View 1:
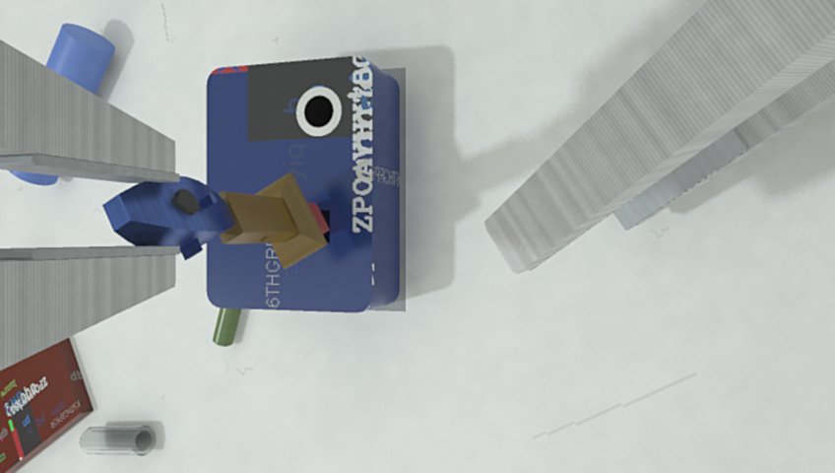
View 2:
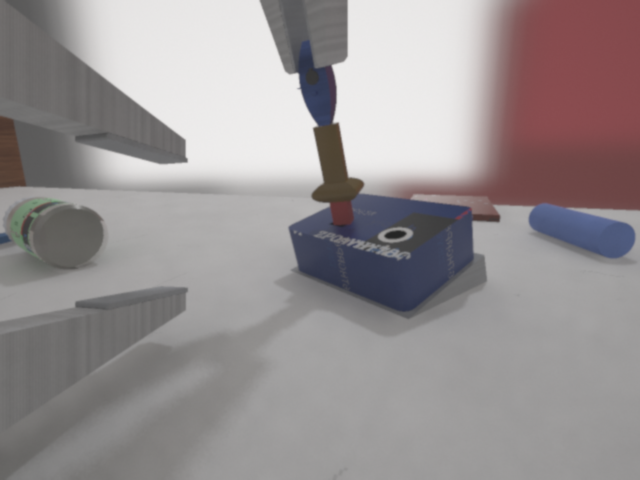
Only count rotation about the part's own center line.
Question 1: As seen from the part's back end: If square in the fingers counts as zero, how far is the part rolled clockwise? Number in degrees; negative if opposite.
-28.3
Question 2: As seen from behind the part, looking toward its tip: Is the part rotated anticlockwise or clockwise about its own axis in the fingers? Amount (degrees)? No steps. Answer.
anticlockwise, 28.3°
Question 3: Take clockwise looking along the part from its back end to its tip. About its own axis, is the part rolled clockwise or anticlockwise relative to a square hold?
anticlockwise
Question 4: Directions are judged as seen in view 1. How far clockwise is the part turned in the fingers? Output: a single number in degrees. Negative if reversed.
-28.3
